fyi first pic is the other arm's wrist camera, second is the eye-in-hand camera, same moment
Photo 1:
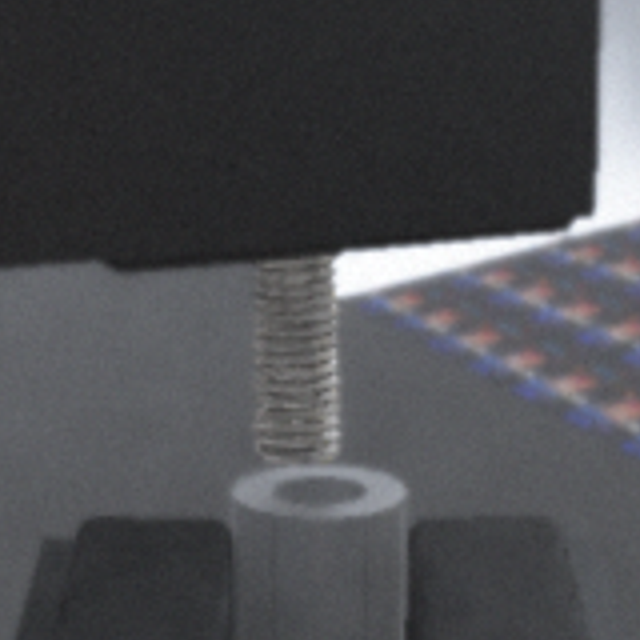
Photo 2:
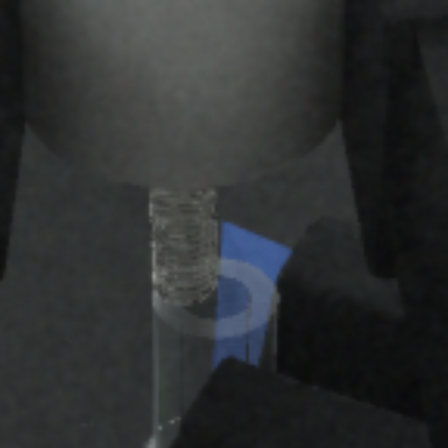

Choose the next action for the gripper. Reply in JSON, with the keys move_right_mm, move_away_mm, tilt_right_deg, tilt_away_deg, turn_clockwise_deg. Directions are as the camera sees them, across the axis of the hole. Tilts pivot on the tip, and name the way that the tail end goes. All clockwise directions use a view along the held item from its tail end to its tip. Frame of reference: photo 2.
{"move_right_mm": 2.9, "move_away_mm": 0.4, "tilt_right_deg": 0, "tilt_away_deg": 0, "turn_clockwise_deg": 0}
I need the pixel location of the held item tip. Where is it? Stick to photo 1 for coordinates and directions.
(296, 453)
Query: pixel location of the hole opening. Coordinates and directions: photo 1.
(319, 490)
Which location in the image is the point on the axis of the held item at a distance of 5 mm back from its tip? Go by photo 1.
(296, 384)
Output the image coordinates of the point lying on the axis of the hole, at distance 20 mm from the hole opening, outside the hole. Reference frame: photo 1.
(320, 201)
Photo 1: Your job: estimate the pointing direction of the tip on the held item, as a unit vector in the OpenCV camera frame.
[0.00, 1.00, 0.09]
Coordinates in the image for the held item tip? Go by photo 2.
(184, 285)
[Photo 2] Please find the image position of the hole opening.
(215, 296)
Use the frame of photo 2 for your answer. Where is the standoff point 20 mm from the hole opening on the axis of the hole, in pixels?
(216, 134)
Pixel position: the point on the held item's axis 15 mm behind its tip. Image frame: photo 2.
(183, 164)
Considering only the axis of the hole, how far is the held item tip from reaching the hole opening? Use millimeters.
1.9 mm
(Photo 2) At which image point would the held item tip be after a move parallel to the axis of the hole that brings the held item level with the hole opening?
(184, 299)
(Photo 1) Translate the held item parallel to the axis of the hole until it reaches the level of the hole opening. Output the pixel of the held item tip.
(296, 479)
